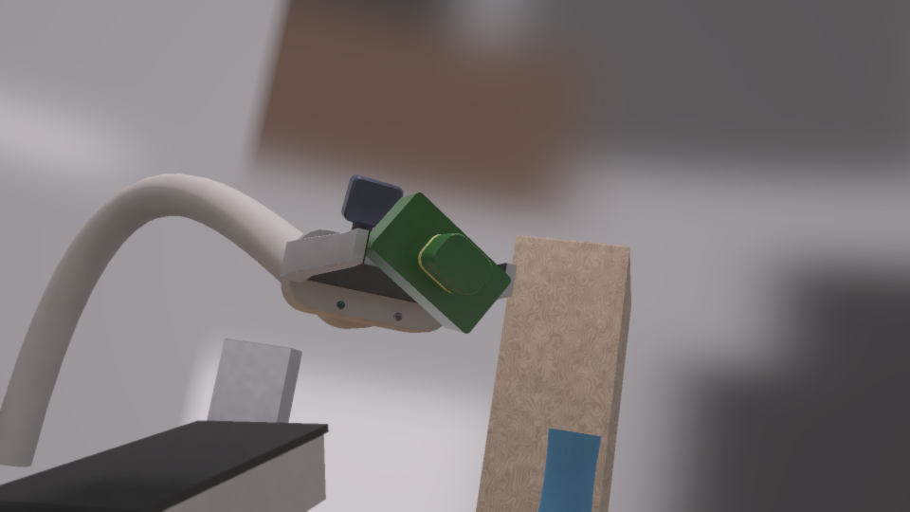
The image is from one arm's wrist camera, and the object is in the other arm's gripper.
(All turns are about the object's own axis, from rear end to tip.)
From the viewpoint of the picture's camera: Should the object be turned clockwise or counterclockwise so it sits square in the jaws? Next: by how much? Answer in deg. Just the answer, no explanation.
Counterclockwise, 29°
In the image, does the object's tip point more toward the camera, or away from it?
Toward
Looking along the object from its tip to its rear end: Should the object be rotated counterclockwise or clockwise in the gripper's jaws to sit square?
Counterclockwise
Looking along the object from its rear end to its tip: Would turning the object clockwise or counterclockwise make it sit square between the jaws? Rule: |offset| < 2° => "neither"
Clockwise
